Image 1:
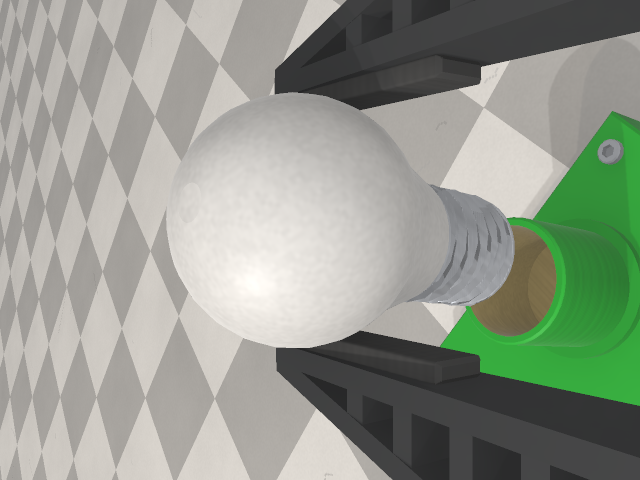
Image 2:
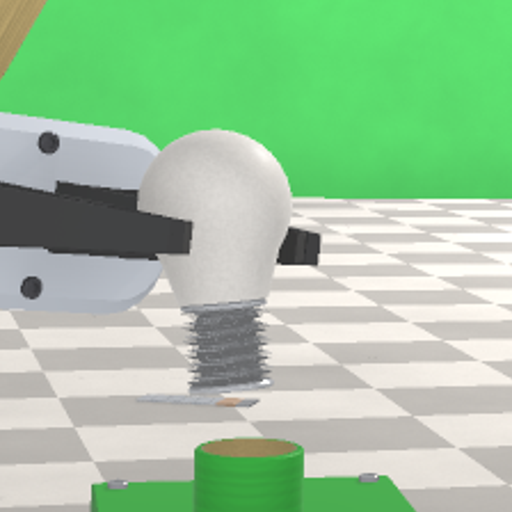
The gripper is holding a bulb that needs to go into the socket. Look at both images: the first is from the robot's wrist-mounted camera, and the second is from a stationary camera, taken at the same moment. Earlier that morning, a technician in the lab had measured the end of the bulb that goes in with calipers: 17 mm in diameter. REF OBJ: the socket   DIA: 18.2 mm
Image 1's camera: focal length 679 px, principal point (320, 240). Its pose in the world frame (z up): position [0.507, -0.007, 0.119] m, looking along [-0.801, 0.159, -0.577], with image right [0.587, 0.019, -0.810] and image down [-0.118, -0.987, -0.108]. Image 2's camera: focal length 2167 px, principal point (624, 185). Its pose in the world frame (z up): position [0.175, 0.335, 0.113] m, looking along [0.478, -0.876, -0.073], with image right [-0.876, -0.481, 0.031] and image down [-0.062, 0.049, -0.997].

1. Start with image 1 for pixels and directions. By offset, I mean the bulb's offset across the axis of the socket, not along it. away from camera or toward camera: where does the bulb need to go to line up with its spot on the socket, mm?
away from camera, 1.1 mm
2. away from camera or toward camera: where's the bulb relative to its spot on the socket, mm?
toward camera, 1.1 mm
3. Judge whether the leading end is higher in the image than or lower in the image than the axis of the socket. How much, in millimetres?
higher, 3.7 mm
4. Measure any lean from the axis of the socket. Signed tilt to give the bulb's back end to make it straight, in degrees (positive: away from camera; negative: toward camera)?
+8°
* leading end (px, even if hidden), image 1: (467, 251)
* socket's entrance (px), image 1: (508, 280)
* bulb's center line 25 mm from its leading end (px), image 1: (356, 231)
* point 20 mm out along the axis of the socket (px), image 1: (419, 270)
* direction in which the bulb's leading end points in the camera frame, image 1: [0.72, 0.11, 0.69]
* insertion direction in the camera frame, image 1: [0.81, 0.11, 0.58]
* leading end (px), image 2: (231, 389)
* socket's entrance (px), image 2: (249, 447)
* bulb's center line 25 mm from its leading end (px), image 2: (220, 260)
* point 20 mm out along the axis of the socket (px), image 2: (251, 345)
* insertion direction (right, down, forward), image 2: [-0.03, 1.00, 0.07]
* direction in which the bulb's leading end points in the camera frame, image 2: [0.09, 1.00, -0.01]
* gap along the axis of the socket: 11.6 mm
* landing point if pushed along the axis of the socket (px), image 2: (230, 449)
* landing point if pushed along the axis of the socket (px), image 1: (516, 258)
